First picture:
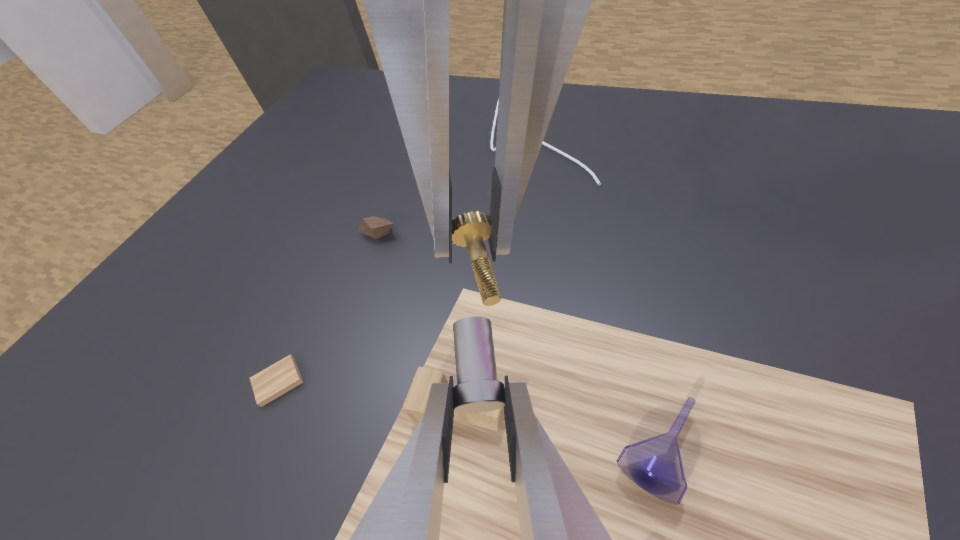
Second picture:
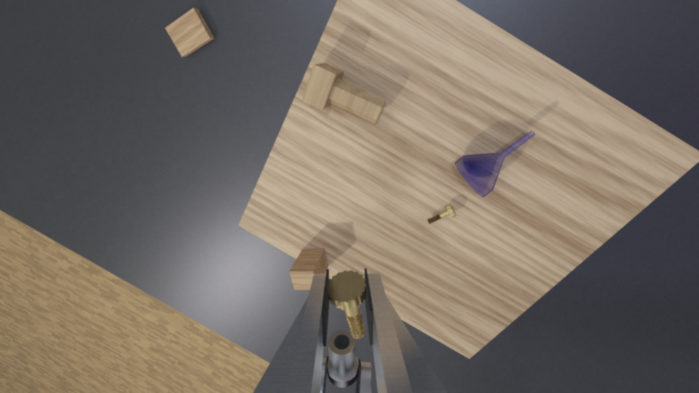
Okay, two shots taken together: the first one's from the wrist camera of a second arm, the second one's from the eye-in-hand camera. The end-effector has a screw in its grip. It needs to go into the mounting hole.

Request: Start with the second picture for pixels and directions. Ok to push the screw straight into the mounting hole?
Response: Not yet. Tilt the screw's back end 9° right, pivoting on its tip. Move the screw 6.8 mm left. Then guide it straight in.
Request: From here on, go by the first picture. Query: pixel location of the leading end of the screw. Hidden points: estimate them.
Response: (492, 301)
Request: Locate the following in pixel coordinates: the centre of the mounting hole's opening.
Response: (471, 324)
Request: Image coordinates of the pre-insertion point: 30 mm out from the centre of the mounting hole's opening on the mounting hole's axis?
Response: (463, 237)
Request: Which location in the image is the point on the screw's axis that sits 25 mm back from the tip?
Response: (472, 233)
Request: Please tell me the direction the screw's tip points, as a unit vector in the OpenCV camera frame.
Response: [0.25, 0.85, -0.46]
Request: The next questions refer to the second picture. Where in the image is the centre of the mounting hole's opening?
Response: (341, 341)
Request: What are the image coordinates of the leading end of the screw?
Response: (358, 332)
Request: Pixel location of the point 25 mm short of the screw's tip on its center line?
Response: (347, 292)
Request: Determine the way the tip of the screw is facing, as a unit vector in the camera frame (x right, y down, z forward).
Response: [0.17, 0.81, 0.56]
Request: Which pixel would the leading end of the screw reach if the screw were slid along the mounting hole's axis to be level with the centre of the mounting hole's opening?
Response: (358, 341)
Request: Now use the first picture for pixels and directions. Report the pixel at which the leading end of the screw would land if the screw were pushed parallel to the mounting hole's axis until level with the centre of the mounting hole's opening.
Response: (494, 322)
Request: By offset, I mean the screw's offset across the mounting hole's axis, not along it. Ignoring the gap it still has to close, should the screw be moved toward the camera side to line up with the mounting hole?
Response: Yes
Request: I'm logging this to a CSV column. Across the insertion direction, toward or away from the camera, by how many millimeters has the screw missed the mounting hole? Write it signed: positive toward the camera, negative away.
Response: -0.7
